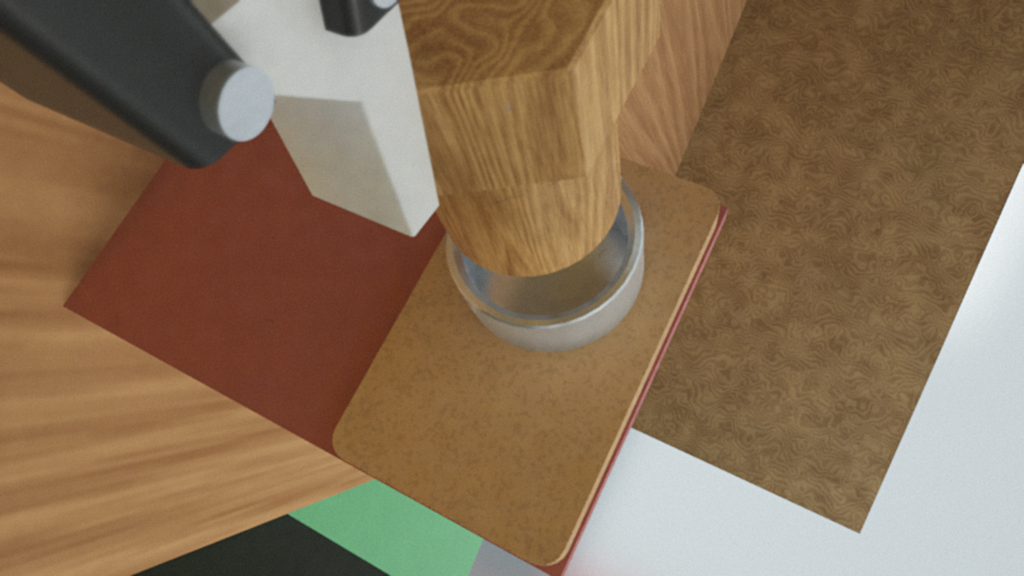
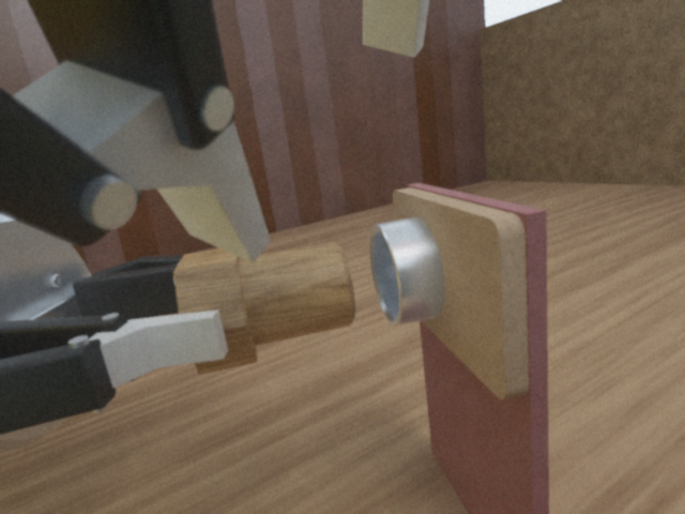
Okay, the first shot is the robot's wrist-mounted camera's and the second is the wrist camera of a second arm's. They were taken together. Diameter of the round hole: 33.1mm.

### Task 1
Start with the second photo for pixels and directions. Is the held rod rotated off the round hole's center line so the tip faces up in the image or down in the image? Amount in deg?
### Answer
0 degrees

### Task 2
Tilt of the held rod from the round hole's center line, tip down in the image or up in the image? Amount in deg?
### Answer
0 degrees

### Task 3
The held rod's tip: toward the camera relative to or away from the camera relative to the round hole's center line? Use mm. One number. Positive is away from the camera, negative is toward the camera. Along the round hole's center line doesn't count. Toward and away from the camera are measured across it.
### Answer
0.0
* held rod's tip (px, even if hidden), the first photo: [531, 197]
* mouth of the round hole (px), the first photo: [541, 232]
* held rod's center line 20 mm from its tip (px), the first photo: [512, 134]
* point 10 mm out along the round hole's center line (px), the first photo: [534, 209]
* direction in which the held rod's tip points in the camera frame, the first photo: [0.17, 0.36, 0.92]
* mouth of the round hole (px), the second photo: [383, 275]
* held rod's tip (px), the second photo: [346, 282]
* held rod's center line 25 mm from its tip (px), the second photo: [279, 295]
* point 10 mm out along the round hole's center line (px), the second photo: [357, 280]
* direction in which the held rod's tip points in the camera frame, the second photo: [0.97, -0.18, 0.16]
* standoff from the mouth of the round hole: 14.4 mm
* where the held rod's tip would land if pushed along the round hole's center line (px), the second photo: [383, 275]
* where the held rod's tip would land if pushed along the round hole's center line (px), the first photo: [541, 232]
